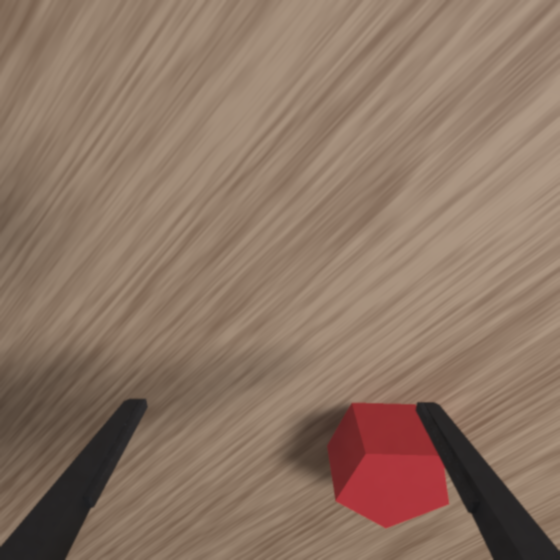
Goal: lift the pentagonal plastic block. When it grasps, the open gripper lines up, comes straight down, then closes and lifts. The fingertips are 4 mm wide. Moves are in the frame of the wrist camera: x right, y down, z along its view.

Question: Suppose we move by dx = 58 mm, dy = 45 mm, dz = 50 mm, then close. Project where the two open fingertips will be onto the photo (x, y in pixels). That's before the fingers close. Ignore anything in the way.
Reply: (295, 449) and (484, 452)

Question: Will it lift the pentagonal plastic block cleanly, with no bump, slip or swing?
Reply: Yes.

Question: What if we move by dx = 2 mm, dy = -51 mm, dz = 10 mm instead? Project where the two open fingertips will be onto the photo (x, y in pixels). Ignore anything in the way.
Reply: (162, 269) and (409, 271)

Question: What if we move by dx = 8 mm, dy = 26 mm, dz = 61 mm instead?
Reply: (206, 404) and (382, 407)
